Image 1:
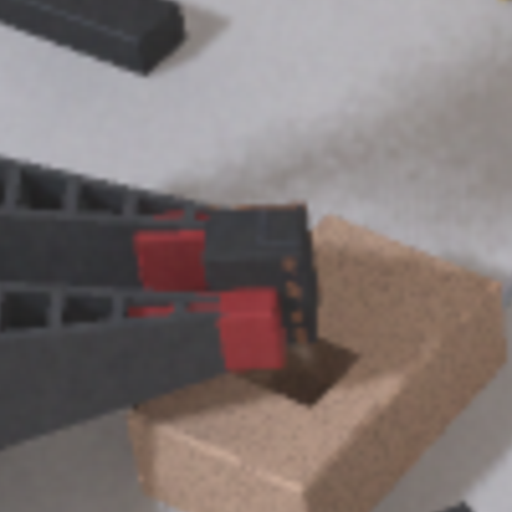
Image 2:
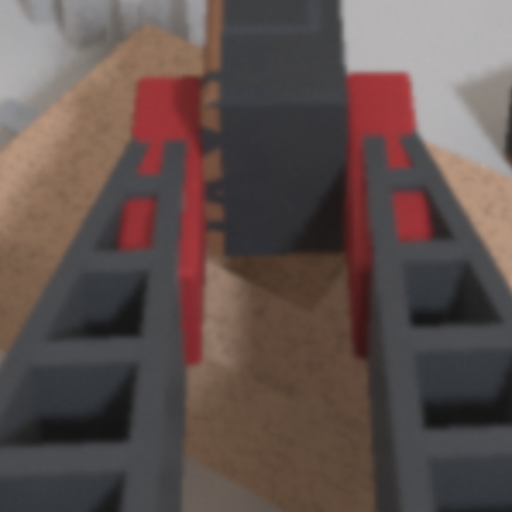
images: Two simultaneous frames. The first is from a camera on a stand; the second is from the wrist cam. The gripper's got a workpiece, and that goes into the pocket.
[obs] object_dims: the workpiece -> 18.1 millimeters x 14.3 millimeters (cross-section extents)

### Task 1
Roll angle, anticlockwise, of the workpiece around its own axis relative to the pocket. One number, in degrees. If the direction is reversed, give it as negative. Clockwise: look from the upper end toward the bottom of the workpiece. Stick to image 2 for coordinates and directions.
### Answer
34
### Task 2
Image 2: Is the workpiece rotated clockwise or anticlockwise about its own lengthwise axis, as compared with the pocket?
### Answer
anticlockwise
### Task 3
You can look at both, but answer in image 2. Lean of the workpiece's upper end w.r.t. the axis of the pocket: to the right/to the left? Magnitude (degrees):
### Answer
0°
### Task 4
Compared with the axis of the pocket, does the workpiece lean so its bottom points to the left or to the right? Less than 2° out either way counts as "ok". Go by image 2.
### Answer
ok
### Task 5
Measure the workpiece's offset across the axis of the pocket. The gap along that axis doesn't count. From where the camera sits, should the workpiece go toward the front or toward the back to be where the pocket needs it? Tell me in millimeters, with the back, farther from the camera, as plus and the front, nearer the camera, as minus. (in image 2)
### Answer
+3.6 mm
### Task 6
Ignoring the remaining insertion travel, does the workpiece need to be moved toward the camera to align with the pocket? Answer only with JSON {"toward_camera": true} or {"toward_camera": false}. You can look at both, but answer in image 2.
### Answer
{"toward_camera": false}
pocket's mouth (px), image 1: (293, 363)
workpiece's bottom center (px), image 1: (269, 322)
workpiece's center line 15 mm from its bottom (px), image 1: (260, 261)
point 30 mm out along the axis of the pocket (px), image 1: (274, 242)
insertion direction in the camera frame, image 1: [0.07, 0.69, 0.72]
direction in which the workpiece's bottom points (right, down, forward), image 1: [0.07, 0.69, 0.72]
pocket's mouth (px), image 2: (297, 224)
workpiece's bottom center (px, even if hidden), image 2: (275, 197)
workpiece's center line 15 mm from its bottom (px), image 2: (274, 96)
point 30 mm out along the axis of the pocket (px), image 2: (298, 24)
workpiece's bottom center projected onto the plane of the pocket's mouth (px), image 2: (276, 248)
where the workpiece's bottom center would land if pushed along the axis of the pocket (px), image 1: (275, 355)
